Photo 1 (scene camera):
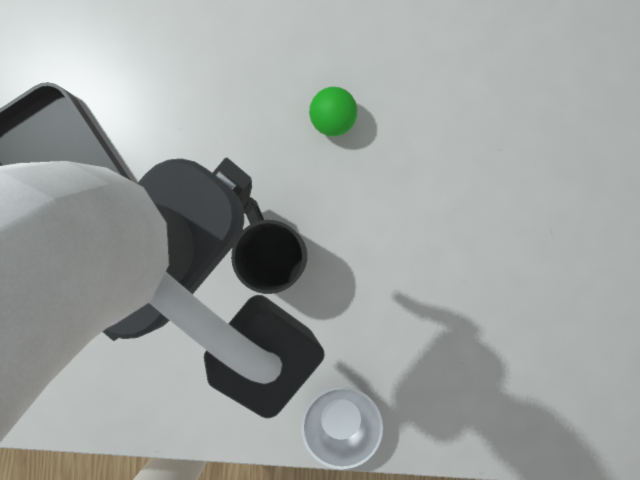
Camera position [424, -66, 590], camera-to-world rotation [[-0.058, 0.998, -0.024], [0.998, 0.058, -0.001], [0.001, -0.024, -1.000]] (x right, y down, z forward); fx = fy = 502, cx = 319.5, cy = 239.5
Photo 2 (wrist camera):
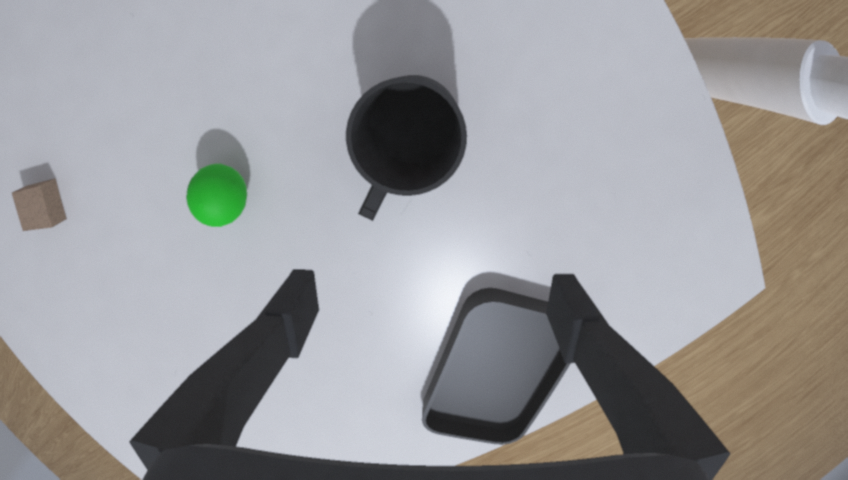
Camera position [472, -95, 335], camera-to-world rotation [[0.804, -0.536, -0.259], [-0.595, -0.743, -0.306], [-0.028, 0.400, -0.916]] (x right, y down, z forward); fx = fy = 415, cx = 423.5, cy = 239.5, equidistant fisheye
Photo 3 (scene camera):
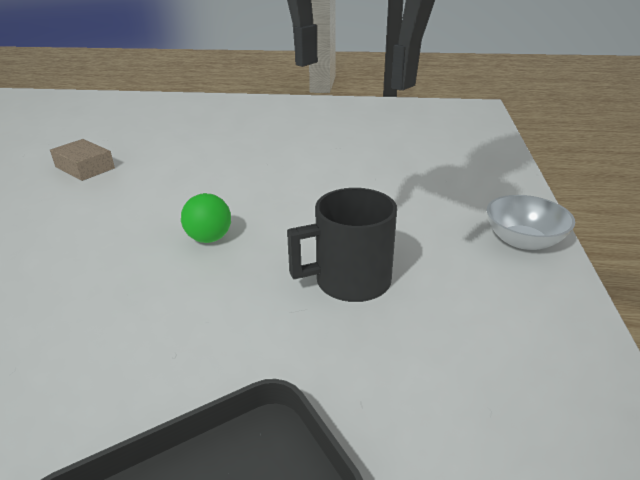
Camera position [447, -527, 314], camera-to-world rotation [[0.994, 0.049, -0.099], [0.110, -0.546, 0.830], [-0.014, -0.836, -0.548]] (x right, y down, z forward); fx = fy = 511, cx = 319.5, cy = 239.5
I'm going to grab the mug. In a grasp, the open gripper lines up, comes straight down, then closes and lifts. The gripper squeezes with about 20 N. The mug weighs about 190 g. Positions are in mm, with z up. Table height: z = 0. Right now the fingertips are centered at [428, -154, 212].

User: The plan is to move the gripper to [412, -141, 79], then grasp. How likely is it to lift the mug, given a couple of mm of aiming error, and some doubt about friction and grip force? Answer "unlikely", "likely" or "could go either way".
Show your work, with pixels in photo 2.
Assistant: Open fingertips: [340, 184] and [467, 185]
Their height above the table: 79 mm
Way in: clear.
The fingers overlap it by 4 mm from their tips.
They meet a corner or a slope.
That's too steep for friction to hold.
Answer: unlikely
